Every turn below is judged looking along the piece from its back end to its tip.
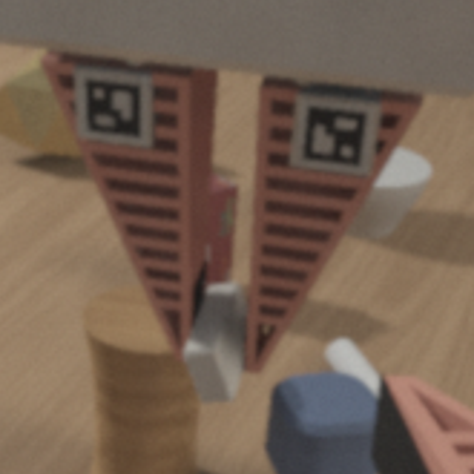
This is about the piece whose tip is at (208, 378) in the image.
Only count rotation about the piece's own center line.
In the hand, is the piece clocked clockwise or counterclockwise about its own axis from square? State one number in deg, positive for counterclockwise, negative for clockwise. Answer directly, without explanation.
-19
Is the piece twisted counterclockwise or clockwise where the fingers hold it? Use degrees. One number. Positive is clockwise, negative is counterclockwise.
19
